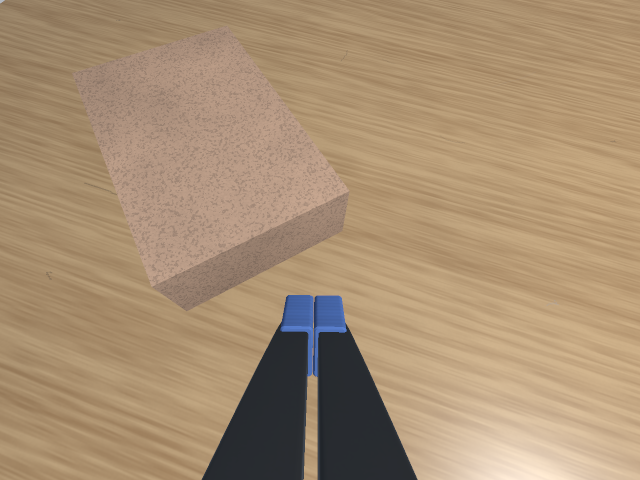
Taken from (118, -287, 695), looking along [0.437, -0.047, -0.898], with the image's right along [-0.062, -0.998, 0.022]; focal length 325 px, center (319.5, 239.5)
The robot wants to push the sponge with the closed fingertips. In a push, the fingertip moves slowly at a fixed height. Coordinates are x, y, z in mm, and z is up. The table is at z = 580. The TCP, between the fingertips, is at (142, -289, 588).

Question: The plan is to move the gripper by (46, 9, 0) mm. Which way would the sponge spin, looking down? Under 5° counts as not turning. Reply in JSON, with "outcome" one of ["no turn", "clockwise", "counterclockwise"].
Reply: {"outcome": "counterclockwise"}

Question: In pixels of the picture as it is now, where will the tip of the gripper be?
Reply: (285, 200)

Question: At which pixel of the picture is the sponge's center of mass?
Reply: (209, 153)

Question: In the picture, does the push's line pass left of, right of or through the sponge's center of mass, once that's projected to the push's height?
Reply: Right of it

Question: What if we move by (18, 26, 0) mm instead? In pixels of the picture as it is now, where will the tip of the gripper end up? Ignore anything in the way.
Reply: (237, 269)

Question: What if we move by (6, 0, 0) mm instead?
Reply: (312, 299)
